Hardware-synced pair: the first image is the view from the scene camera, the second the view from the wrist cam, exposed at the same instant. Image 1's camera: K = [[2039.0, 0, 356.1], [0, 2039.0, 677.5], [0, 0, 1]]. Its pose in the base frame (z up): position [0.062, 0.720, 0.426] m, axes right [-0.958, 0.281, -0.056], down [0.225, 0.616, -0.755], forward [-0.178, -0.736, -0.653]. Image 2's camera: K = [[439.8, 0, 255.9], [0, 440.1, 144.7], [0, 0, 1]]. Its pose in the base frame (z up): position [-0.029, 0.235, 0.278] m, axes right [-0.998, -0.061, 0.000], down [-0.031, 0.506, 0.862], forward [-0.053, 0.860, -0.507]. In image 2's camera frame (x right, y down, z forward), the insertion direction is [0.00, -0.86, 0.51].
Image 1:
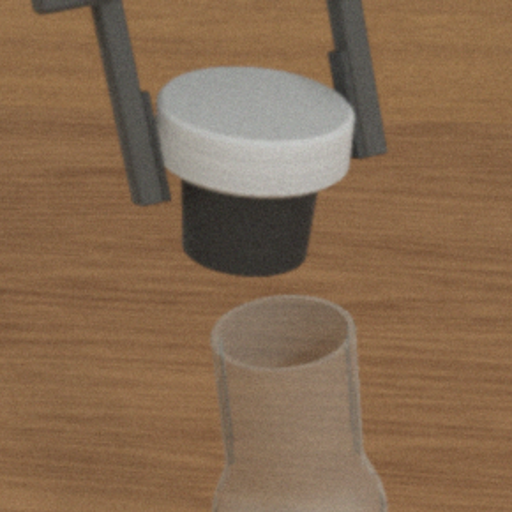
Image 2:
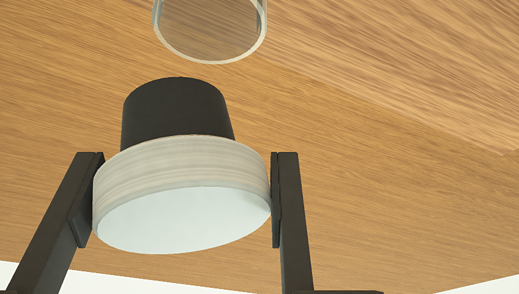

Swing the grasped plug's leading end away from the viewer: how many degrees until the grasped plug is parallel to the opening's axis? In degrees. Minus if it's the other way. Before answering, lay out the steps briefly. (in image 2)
If it were straight, the grasped plug would be seen about 56° from end-on
It's seen about 54° from end-on
Its back end leans 56 - 54 = 2° toward the viewer, so its leading end points away from the viewer
=> -2
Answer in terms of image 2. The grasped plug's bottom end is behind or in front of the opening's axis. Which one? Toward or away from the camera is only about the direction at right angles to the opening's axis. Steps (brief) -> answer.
Image 2: leading end at [175, 109], opening at [209, 26]
Image 1: leading end at [244, 248], opening at [282, 332]
Let g be the gap along the axis, d the offset away from image 2's camera, and s the offset to the right in image 2
s ≈ -7.2 mm
In image 2 it looks 22.4 mm out along the axis: 0.7 g + 0.71 d + 0.03 s = 22.4
In image 1 it looks 18.4 mm out along the axis: 0.86 g - 0.51 d + 0.04 s = 18.4
Solving: g = 25.6 mm, d = 6.6 mm
=> Behind
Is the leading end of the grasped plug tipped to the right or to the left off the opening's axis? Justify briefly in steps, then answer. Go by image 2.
Leading end at [175, 109]
30 mm back along its center line: [185, 214]
If it were straight, that would be at [163, 216]
The difference has a component of 22.2 px to the right
At about 4.37 px/mm, that's 22.2 / 4.37 = 5.1 mm
Its back end leans asin(5.1 / 30) = 10° that way, so its leading end points to the left
=> Left
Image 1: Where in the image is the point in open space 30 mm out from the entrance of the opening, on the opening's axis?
[271, 212]
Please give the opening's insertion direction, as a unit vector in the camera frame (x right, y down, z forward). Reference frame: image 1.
[0.06, 0.76, 0.65]
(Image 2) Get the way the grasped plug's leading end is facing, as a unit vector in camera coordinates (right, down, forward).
[-0.17, -0.85, 0.50]
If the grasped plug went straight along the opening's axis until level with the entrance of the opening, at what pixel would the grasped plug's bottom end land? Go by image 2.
[183, 38]
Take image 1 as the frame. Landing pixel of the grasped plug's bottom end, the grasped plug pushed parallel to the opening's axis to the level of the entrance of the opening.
[255, 351]
